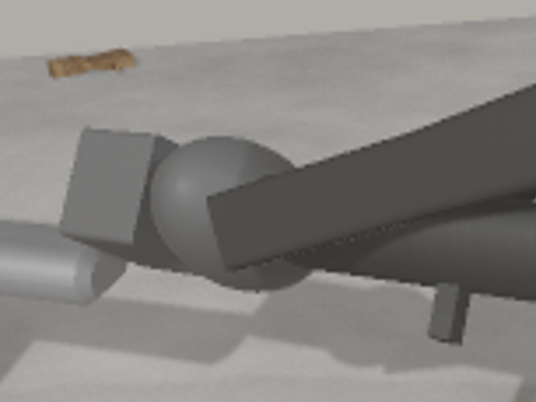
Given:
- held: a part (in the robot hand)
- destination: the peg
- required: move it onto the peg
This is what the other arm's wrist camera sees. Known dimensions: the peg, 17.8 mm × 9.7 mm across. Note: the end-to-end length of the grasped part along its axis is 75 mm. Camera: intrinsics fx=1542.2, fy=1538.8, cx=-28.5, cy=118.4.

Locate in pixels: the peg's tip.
[109, 269]

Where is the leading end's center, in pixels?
[114, 199]

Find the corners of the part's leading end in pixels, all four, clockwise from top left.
[81, 125], [168, 168], [145, 268], [55, 233]

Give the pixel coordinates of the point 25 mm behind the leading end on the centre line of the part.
[248, 216]

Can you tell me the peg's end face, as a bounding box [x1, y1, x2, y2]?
[90, 245, 128, 293]

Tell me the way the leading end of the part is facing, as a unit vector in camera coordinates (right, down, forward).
[-0.74, -0.07, 0.66]

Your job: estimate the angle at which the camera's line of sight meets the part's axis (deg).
54

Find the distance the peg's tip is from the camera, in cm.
25.9 cm

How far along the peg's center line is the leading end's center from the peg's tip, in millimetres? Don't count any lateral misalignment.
3.9 mm

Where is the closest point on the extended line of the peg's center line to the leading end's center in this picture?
[131, 271]

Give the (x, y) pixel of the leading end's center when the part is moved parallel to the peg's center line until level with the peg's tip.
[92, 197]

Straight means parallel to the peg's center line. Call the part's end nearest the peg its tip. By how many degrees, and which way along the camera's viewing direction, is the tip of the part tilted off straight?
10° away from the camera

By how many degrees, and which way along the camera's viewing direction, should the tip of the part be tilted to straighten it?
10° toward the camera

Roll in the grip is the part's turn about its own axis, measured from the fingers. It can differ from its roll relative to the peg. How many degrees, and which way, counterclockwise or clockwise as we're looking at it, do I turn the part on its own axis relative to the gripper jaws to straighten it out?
16 degrees counterclockwise

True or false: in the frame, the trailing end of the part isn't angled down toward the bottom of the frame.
False

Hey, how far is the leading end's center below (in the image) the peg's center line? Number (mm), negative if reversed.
-11.4

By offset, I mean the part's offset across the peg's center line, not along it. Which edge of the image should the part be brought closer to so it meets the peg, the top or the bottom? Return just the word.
bottom

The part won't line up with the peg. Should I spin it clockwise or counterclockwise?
Spin it 32° counterclockwise.

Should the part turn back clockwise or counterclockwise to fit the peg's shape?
counterclockwise

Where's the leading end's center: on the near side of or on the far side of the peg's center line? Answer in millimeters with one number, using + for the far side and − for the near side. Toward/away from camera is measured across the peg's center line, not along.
-8.6

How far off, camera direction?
8.6 mm too close to the camera.
